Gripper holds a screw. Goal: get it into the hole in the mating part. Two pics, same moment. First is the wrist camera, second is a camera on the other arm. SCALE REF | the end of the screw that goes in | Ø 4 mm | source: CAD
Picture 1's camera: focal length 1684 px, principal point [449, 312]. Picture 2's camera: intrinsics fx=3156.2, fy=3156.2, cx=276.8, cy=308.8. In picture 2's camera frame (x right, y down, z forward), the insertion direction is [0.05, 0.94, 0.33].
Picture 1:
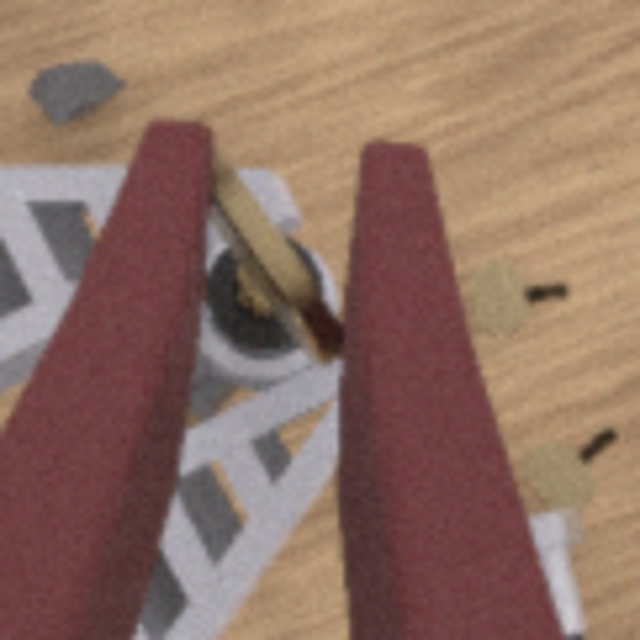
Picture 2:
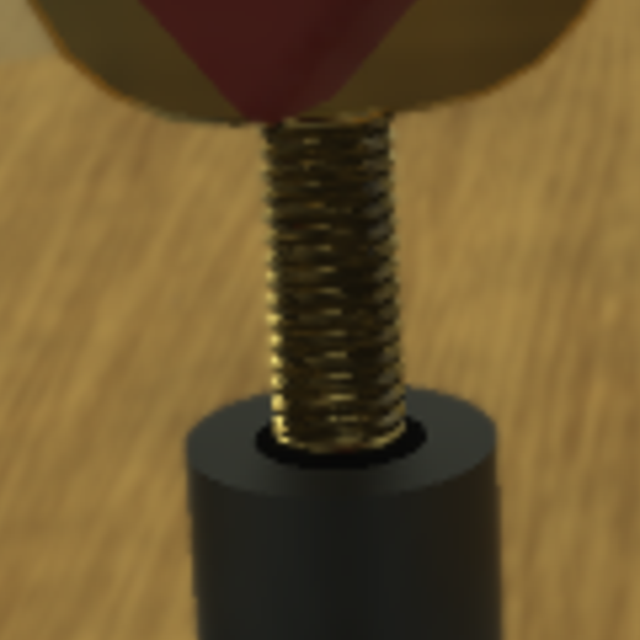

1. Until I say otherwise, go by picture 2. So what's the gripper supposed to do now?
It's lined up and straight, so guide it straight in.

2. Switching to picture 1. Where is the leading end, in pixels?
[264, 290]

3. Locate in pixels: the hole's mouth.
[264, 290]

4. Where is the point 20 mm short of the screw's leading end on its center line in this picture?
[266, 249]

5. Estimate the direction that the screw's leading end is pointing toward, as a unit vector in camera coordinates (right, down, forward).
[-0.11, 0.12, 0.99]

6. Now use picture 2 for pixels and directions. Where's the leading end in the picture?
[340, 432]

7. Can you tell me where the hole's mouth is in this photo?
[340, 437]

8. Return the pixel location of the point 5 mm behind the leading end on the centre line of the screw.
[332, 271]

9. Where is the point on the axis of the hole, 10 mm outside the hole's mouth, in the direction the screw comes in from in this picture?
[325, 108]

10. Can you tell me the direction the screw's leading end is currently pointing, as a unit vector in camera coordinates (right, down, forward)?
[0.05, 0.94, 0.33]

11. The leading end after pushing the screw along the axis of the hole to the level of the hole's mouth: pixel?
[340, 437]

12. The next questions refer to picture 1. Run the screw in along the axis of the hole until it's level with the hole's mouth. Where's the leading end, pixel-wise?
[264, 290]

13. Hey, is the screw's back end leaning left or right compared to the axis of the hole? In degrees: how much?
0°
